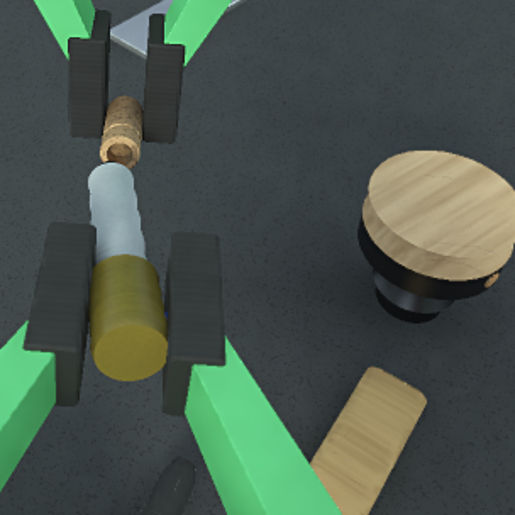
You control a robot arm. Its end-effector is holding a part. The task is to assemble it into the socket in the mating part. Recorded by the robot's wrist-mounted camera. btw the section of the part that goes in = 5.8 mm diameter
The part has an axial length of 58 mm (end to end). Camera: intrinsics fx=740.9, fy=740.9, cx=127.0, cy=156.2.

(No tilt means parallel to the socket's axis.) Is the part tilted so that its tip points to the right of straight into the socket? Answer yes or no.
no
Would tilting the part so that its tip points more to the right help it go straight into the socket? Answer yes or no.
yes
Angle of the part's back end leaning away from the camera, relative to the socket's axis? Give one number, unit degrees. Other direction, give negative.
-1
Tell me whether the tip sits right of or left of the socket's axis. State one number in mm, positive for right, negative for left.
-2
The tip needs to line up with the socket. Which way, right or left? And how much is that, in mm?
right, 2 mm
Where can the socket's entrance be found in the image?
(119, 154)
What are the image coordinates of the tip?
(109, 171)
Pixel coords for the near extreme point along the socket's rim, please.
(121, 143)
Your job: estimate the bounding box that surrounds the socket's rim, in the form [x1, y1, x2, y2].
[106, 142, 133, 166]
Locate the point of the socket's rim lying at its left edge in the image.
(106, 152)
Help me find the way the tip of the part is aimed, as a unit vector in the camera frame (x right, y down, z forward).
[-0.08, -0.49, 0.87]
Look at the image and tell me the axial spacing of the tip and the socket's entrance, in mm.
8 mm
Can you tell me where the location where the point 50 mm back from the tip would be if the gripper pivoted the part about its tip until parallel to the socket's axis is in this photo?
(88, 320)
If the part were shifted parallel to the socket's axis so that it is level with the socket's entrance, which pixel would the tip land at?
(112, 153)
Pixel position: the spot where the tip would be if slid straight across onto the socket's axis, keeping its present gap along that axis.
(117, 172)
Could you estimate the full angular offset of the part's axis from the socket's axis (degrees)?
8 deg
